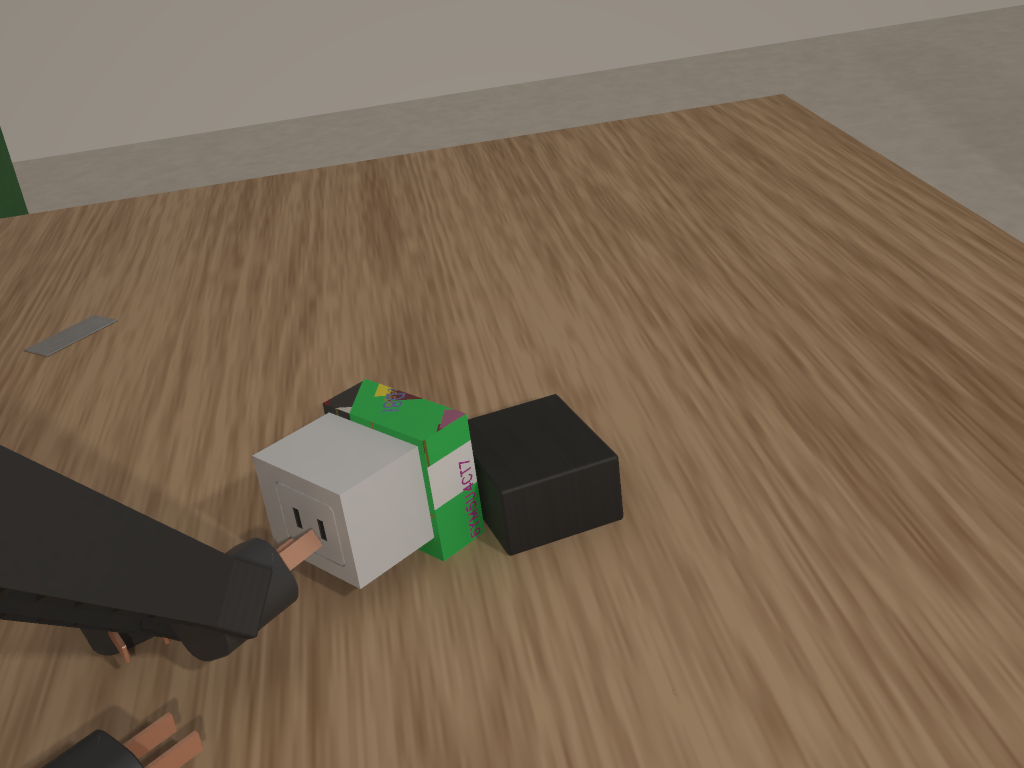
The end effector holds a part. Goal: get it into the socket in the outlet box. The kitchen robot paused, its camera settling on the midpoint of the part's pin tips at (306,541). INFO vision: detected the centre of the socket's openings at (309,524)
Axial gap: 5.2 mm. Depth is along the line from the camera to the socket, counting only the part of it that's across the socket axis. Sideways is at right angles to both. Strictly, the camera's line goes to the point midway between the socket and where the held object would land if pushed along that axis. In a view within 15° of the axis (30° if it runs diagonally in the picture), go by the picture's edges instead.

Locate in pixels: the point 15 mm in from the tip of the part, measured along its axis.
(274,566)
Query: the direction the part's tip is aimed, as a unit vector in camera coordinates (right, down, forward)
[0.56, -0.43, 0.71]
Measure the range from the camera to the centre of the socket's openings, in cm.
39.3 cm
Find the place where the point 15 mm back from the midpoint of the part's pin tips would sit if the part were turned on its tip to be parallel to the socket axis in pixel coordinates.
(270,565)
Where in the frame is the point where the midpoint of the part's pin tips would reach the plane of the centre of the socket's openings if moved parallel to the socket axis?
(318,533)
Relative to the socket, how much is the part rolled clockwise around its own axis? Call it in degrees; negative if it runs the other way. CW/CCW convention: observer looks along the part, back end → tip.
-32
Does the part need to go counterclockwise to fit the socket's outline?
No
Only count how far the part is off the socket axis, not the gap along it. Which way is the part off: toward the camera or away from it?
Toward the camera, 2 mm.
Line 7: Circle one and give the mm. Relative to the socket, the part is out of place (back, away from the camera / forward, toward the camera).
Forward, toward the camera, 2 mm
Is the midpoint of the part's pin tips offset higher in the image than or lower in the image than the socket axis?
lower
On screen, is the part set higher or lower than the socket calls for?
lower
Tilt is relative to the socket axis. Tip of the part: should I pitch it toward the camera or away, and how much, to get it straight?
Toward, 7°
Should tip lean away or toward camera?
toward
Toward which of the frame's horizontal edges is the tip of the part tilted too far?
Toward the top edge
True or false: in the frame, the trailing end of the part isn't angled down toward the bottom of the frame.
False
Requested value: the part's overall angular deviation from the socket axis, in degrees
8°
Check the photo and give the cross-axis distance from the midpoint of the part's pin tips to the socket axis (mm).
5 mm
